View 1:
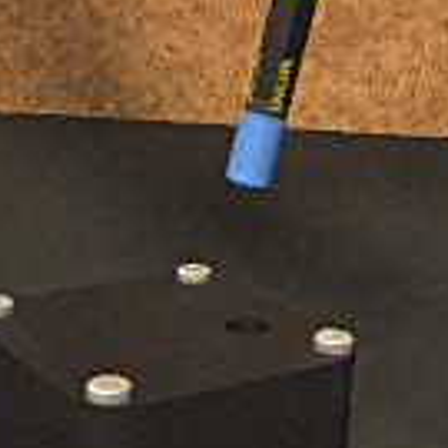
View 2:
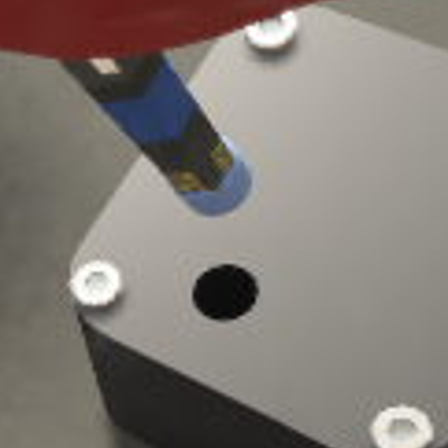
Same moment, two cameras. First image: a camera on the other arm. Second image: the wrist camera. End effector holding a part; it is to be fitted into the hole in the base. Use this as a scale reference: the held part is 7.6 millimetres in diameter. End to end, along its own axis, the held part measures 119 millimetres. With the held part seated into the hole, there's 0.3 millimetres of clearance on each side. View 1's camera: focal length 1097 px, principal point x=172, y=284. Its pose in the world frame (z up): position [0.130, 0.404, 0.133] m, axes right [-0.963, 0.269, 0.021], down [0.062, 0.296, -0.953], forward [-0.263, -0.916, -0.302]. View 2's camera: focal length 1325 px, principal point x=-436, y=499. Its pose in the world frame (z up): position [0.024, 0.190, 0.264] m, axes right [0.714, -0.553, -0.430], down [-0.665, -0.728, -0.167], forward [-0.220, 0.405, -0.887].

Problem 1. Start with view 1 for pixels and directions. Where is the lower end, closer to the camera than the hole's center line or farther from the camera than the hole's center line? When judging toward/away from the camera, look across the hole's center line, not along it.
closer

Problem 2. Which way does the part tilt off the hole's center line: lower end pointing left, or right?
left

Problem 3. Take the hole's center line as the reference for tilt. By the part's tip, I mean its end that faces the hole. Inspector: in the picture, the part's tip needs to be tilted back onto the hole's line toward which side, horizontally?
Right
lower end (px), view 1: x=246, y=186
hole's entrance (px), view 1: x=247, y=326
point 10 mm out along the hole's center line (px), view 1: x=249, y=270
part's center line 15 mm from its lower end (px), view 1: x=270, y=95
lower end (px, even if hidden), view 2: x=218, y=187
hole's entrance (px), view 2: x=225, y=292
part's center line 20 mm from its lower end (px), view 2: x=185, y=145
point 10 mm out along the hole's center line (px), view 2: x=226, y=269
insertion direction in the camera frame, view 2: [0.43, 0.17, 0.89]
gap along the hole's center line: 25.7 mm
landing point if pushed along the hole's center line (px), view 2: x=216, y=257
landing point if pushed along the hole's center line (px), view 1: x=240, y=336

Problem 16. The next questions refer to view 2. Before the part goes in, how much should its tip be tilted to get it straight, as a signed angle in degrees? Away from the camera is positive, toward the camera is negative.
-8°

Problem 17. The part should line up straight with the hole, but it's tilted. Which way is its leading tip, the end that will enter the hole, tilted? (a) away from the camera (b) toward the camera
a

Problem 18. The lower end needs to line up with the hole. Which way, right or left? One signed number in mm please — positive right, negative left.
1.2

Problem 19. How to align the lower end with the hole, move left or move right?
right
